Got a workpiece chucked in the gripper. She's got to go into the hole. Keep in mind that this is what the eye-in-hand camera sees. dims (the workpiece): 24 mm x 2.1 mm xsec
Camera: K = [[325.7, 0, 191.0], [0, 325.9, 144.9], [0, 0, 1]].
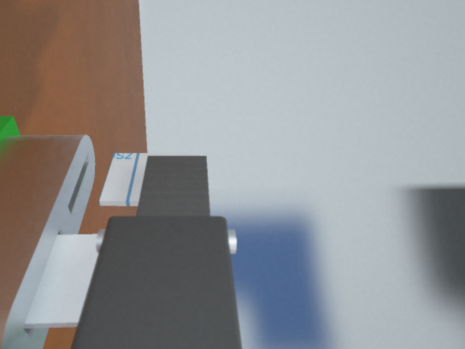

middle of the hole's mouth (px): [80, 181]
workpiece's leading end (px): [107, 177]
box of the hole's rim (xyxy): [68, 152, 90, 215]
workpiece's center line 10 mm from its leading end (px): [136, 177]
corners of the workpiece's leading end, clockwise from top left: [113, 152], [114, 157], [99, 205], [98, 201]
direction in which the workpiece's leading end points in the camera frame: [-1.00, 0.00, 0.01]
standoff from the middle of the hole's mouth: 9 mm
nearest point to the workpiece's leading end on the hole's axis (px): [107, 181]
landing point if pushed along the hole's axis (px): [80, 177]

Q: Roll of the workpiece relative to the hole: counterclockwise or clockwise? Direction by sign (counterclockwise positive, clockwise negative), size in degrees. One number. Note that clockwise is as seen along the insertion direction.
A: 0.0

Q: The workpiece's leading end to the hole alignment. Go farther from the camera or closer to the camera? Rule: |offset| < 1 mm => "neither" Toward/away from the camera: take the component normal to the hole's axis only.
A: neither

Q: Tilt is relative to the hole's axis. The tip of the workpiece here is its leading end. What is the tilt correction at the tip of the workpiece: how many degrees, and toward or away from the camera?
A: 1.6° toward the camera

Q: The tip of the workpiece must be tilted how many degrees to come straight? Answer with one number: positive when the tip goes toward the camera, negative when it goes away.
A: +1.6°

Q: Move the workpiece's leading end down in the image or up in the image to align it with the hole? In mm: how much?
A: down, 1 mm

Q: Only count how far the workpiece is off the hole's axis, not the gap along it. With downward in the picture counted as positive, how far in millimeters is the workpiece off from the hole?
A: -1 mm
